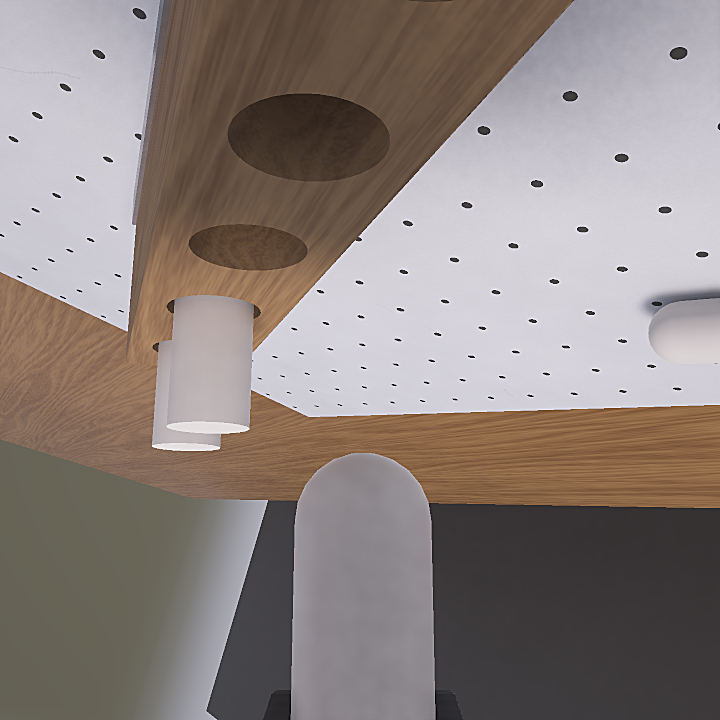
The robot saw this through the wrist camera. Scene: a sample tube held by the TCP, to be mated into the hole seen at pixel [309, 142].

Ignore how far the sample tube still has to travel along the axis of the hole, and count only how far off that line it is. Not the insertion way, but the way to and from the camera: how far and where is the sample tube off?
11 mm too far from the camera
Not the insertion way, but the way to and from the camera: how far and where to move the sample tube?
11 mm closer to the camera
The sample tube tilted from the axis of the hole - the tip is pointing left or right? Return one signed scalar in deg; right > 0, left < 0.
0
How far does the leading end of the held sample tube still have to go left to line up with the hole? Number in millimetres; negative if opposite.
8
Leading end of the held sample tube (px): x=363, y=454
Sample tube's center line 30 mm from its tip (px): x=363, y=692
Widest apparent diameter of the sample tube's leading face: 26 px
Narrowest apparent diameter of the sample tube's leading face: 3 px
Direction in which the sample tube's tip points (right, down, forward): [0.00, -0.97, 0.22]
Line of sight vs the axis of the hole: 59°
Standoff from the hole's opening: 40 mm
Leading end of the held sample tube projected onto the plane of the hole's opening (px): x=363, y=184
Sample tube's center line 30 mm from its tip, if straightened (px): x=363, y=692
